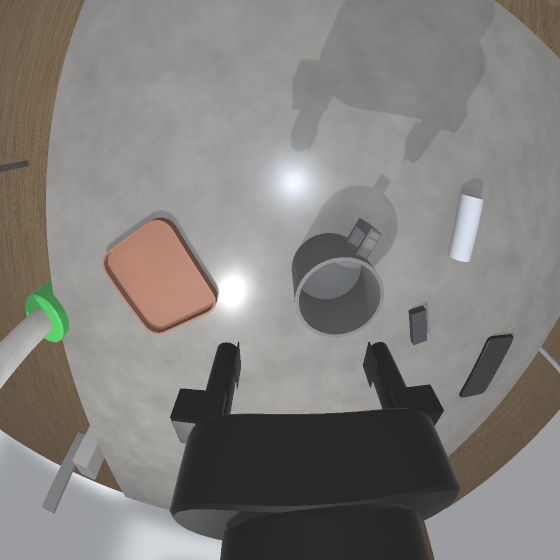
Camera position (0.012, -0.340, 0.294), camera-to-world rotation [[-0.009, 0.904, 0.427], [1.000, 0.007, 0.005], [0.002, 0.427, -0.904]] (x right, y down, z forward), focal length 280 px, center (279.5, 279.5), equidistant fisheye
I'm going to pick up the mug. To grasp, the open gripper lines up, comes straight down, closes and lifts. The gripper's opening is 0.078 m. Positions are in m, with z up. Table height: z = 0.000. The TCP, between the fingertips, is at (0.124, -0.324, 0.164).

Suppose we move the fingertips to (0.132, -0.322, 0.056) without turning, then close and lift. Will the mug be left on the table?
No
